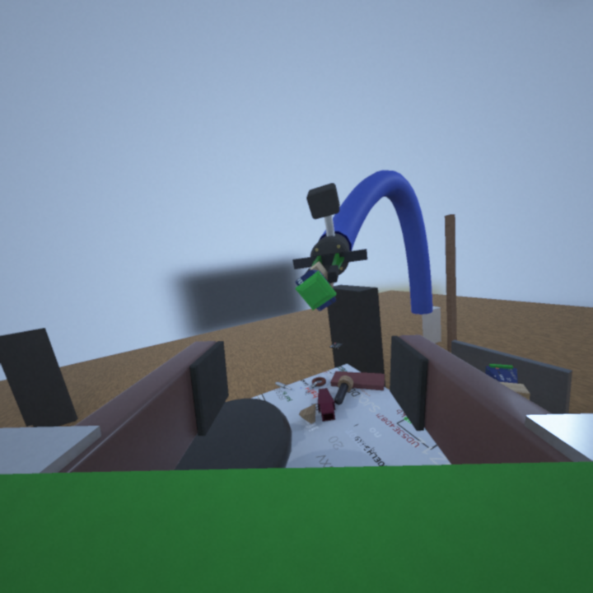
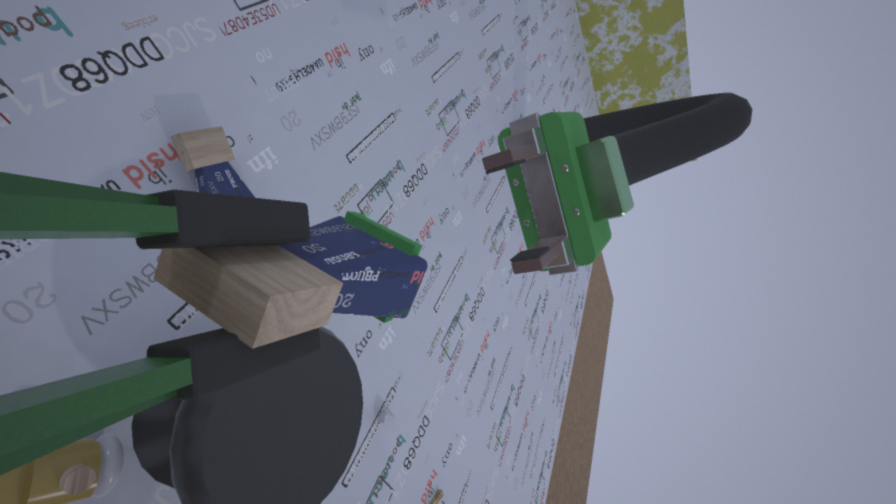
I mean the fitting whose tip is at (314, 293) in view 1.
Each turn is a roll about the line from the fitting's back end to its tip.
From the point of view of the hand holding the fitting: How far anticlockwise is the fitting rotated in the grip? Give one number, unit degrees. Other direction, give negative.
-30
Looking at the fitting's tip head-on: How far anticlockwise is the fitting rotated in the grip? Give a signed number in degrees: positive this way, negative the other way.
+30
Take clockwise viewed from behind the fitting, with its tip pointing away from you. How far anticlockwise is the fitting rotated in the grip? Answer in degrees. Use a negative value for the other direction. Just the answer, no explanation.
-30
